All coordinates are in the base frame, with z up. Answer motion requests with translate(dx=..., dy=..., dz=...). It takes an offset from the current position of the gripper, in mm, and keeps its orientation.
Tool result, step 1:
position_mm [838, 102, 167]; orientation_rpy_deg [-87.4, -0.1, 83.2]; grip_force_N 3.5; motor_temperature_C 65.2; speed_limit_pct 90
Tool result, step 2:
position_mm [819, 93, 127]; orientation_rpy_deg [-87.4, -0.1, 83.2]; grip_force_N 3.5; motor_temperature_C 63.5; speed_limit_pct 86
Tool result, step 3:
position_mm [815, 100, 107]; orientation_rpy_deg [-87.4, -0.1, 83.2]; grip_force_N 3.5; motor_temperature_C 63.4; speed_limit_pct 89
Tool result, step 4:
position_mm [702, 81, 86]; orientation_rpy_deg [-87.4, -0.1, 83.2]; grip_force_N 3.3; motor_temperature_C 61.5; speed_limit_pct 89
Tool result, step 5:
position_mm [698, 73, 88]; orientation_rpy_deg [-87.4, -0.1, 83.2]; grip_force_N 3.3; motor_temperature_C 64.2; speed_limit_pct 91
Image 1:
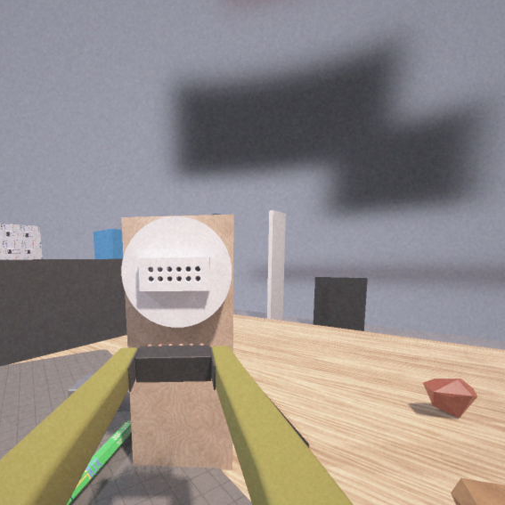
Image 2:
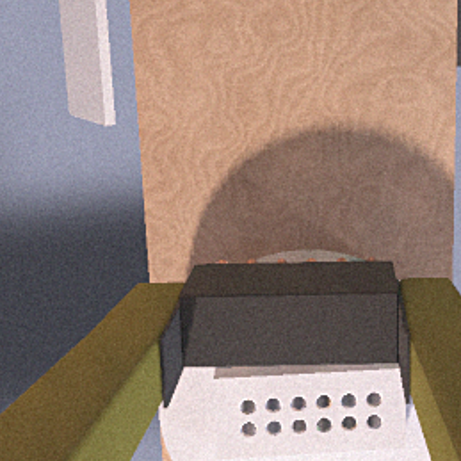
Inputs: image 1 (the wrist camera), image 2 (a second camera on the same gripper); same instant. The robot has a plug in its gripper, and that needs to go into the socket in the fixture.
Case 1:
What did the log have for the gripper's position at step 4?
[702, 81, 86]
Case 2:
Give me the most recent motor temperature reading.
64.2 C
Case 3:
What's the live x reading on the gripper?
698 mm
